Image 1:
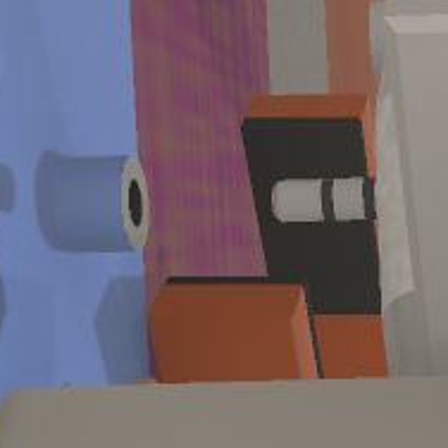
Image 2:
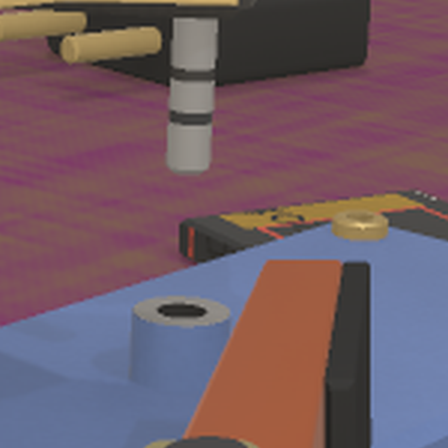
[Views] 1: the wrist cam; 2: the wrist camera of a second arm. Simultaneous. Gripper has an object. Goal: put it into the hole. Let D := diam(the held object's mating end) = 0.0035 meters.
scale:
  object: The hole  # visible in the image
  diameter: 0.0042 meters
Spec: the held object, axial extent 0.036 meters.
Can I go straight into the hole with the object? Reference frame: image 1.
Yes. It's lined up and straight, so slide it straight in.
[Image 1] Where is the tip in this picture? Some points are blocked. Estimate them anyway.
[274, 201]
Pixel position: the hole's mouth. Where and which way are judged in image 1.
[135, 203]
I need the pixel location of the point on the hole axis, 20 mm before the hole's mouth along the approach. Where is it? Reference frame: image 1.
[370, 196]
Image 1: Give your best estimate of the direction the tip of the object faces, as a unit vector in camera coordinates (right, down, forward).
[-1.00, 0.03, 0.01]
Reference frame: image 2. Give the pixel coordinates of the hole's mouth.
[181, 311]
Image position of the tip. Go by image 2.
[187, 171]
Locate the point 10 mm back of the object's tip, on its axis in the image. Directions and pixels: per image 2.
[194, 49]
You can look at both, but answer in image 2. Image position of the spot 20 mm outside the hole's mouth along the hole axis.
[193, 72]
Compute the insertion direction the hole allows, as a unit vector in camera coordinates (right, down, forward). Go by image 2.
[-0.07, 0.97, 0.23]
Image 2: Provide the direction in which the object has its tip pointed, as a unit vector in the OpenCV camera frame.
[-0.08, 0.97, 0.23]
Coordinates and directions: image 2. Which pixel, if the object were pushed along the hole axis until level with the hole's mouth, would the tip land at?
[180, 312]
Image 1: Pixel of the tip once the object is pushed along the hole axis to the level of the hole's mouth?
[135, 206]
